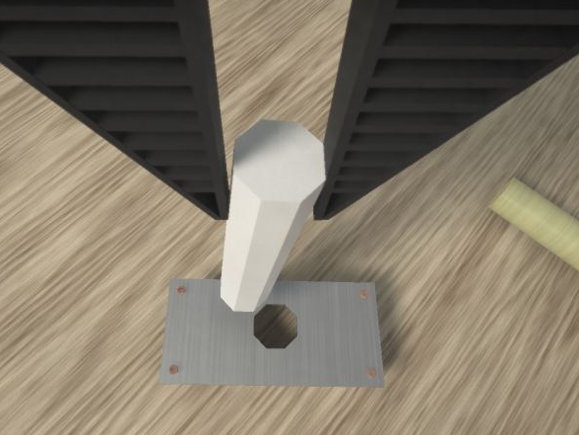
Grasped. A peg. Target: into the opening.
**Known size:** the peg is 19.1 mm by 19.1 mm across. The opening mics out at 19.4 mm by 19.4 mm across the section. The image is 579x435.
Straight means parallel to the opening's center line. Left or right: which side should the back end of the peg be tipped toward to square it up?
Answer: Left
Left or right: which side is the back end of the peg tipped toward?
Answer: Right
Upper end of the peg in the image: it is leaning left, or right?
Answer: right
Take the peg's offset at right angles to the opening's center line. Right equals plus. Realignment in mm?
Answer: 14 mm
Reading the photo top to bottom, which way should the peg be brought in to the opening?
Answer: Toward the bottom
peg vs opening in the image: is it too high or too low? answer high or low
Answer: high
